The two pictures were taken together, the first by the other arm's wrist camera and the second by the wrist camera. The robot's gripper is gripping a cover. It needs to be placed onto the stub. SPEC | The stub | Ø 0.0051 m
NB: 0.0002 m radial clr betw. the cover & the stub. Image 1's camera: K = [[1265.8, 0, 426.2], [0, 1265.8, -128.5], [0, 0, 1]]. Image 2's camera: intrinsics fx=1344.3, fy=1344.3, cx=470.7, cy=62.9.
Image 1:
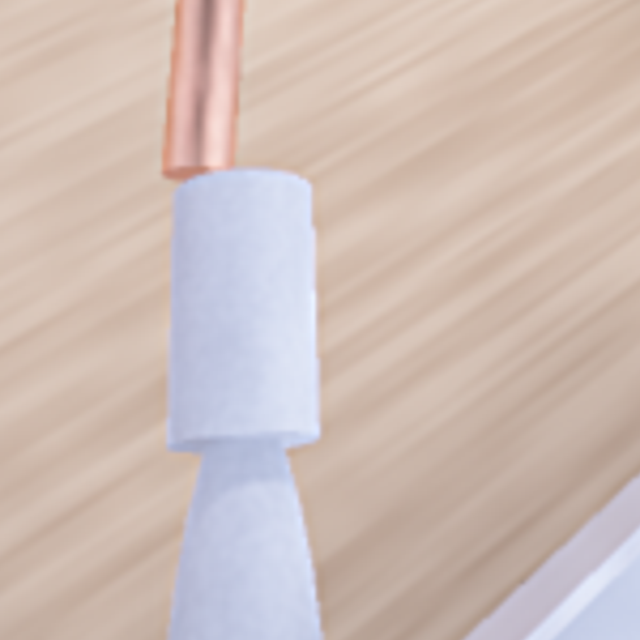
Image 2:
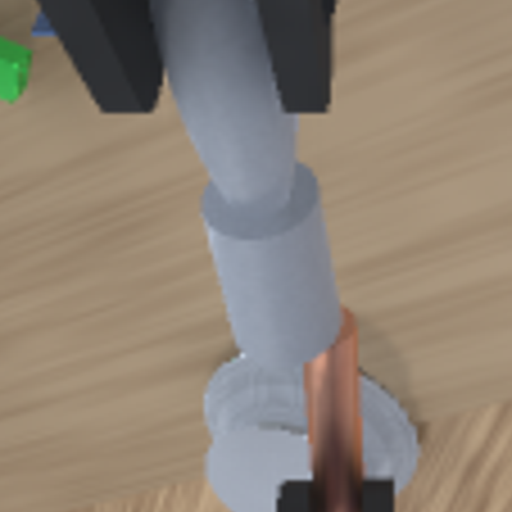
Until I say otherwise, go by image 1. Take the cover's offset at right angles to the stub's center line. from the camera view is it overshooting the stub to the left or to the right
to the right
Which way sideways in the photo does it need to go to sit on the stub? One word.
left
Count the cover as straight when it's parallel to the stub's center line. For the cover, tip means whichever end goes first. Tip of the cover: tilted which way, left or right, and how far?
3° to the left
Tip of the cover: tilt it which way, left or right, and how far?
3° to the right
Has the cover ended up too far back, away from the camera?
No
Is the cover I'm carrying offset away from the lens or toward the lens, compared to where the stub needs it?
It's offset toward the lens.
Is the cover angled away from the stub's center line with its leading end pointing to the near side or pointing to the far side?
far side
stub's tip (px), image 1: (197, 175)
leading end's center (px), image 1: (242, 188)
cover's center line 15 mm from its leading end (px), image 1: (243, 423)
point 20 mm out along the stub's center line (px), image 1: (174, 492)
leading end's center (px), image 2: (288, 326)
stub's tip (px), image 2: (328, 324)
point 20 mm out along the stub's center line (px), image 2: (316, 148)
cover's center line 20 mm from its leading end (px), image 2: (252, 160)
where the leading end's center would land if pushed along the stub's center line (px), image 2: (289, 335)
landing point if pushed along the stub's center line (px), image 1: (243, 171)
